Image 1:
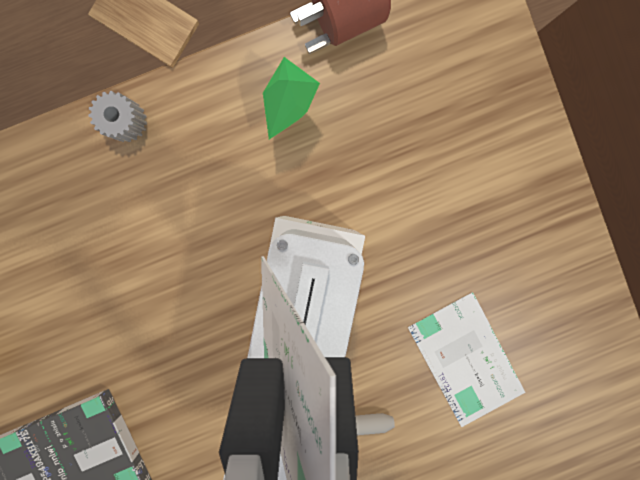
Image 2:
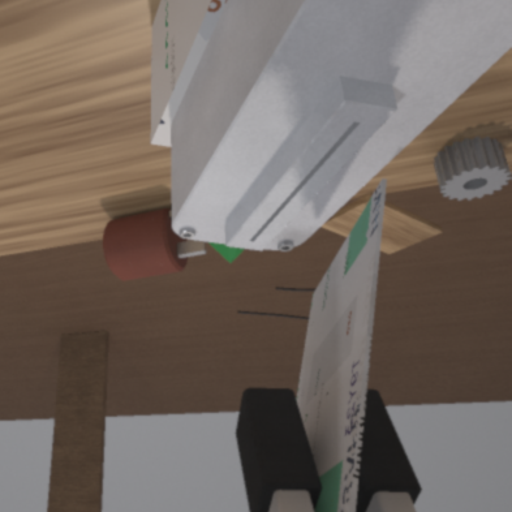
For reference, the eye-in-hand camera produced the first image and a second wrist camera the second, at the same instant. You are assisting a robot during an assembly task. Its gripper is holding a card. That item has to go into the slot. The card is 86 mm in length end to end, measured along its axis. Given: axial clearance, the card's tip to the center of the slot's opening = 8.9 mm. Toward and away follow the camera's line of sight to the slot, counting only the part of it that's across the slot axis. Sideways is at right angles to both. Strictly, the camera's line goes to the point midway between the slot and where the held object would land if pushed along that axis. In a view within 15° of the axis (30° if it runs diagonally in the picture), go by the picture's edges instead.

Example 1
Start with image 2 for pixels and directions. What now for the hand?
Swing the card's rear end 13 degrees right and 10 degrees farther from the camera, pivoting on its tip. Roll it 13 degrees clockwise, as seen from its rear end. Shift the card 9.5 mm left and 15.2 mm closer to the camera. Then guide it straight in.
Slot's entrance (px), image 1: (301, 340)
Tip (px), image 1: (264, 322)
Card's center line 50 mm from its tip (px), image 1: (289, 397)
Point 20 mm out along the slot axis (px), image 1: (298, 360)
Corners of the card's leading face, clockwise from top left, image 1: (261, 259), (263, 259), (266, 381), (264, 382)
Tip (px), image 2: (344, 245)
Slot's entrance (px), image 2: (295, 191)
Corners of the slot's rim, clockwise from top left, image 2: (351, 124), (357, 125), (255, 240), (250, 239)
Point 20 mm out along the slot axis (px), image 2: (304, 263)
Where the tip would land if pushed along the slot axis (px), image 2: (339, 215)
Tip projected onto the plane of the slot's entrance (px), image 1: (267, 315)
